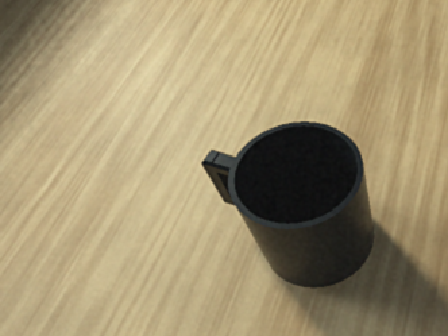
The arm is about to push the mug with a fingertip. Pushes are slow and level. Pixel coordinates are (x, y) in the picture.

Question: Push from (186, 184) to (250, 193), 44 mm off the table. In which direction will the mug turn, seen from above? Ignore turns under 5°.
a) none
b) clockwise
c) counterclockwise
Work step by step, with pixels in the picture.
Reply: In the picture, it goes mostly right.
The center of mass is at (302, 210). Projected to the push's height, it's at (299, 201).
The push's line passes through the center of mass.
Pushing right, through the center of mass, slides it with almost no turn.
Answer: a
